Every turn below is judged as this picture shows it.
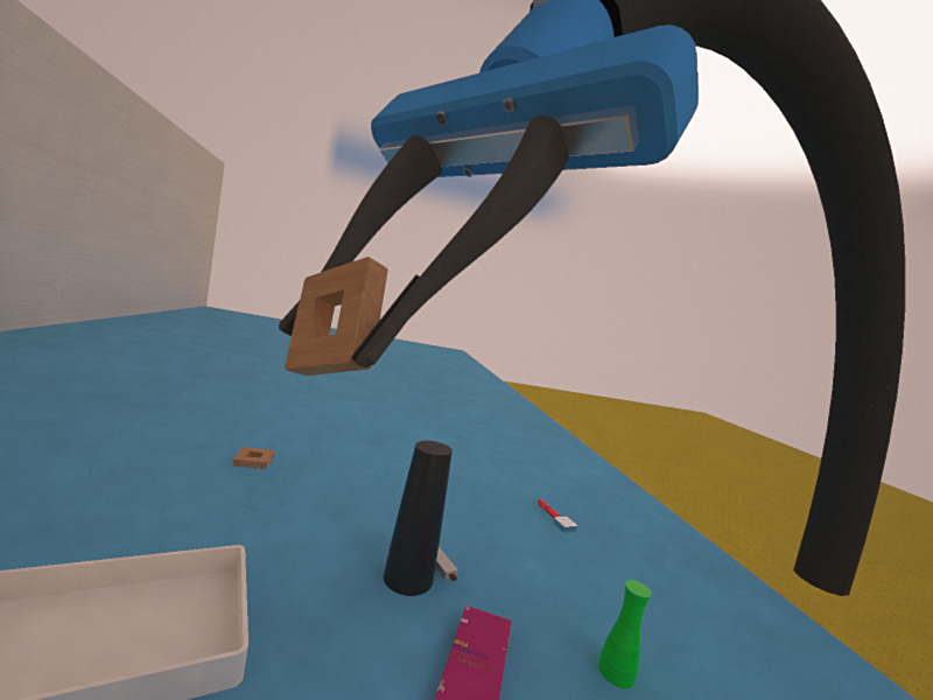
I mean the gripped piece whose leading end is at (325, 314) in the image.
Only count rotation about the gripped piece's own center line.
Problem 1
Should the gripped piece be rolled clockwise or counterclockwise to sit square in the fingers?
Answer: Clockwise
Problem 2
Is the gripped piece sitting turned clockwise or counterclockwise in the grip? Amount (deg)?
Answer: Counterclockwise, 19.2 degrees
